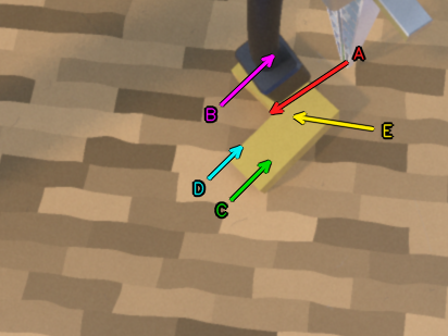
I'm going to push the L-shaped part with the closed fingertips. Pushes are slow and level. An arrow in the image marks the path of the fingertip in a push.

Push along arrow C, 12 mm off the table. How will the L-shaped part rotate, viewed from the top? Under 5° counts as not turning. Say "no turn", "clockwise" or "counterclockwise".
counterclockwise
